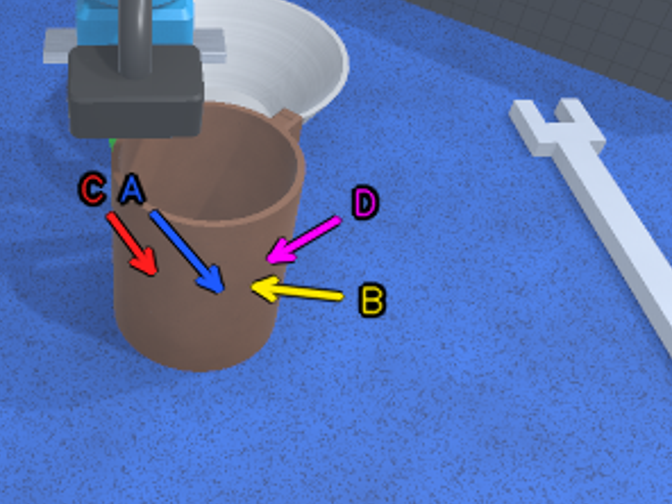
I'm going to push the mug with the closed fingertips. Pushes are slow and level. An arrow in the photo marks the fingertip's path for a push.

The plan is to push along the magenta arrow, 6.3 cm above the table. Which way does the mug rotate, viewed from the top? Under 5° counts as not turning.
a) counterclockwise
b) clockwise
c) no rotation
b
